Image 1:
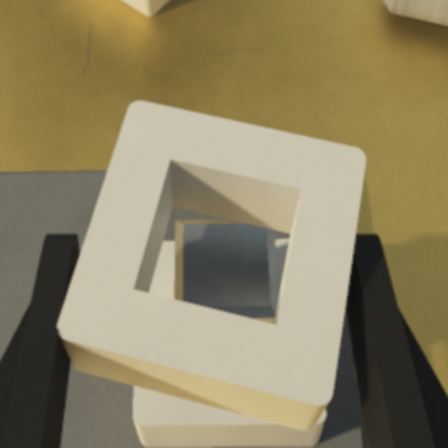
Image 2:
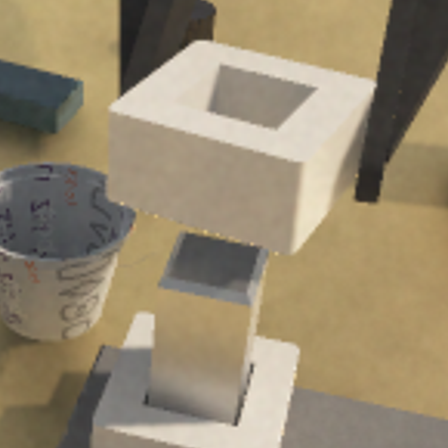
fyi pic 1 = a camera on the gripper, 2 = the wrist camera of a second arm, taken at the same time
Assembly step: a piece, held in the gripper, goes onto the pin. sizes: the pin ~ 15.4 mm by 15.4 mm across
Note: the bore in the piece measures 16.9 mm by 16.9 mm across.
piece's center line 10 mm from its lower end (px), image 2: [243, 126]

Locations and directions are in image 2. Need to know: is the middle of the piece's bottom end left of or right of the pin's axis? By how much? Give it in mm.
1.9 mm right

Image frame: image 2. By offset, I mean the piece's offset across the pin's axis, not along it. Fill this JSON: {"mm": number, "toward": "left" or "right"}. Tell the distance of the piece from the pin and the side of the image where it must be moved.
{"mm": 1.9, "toward": "left"}
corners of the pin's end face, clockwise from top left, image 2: [185, 232], [260, 246], [246, 293], [168, 277]

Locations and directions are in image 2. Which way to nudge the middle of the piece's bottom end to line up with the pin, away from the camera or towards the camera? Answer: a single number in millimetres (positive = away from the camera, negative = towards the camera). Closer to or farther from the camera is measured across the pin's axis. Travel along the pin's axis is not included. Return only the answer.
-6.4

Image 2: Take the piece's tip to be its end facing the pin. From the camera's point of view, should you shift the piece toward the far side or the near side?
The near side
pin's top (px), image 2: [215, 261]
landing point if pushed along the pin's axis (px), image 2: [230, 240]
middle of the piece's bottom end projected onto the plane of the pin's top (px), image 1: [218, 307]

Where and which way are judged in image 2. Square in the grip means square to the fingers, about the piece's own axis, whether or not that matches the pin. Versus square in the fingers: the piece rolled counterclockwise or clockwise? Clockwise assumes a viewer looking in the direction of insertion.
clockwise
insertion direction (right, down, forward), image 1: [0.04, 0.63, 0.77]
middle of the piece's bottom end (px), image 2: [237, 184]

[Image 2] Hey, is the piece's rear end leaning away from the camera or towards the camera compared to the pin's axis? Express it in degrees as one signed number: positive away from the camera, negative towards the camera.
4
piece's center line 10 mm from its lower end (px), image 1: [219, 252]
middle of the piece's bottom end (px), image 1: [217, 278]
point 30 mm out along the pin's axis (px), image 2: [236, 95]

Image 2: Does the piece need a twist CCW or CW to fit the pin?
It needs a 14° twist CCW.
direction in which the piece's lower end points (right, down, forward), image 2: [-0.03, 0.80, 0.60]
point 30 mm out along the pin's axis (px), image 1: [223, 165]

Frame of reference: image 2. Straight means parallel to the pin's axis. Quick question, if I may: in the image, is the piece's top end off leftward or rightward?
It is off 2° leftward.

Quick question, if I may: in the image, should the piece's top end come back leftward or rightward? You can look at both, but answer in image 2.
It should come back 2° rightward.
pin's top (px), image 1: [225, 263]
